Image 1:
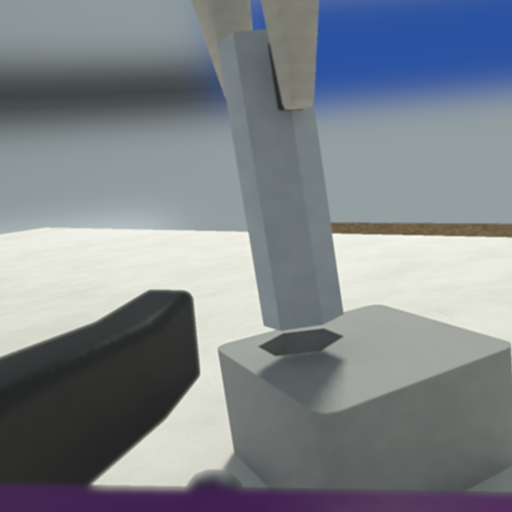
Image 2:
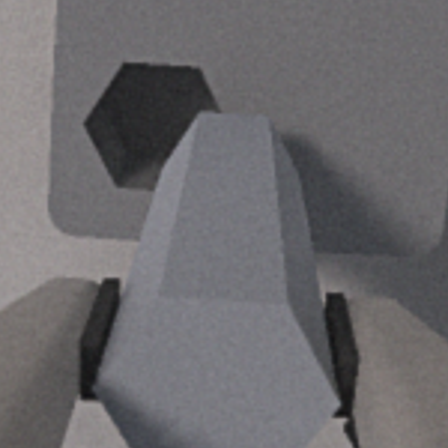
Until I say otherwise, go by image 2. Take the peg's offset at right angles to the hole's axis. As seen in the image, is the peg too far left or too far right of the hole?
Too far right

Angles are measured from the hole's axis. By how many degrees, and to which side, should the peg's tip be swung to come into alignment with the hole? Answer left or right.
4 degrees, left

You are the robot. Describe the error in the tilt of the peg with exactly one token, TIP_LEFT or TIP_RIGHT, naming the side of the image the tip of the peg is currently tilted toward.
TIP_RIGHT

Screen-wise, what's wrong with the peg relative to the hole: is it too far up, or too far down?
It's too far down on the screen.
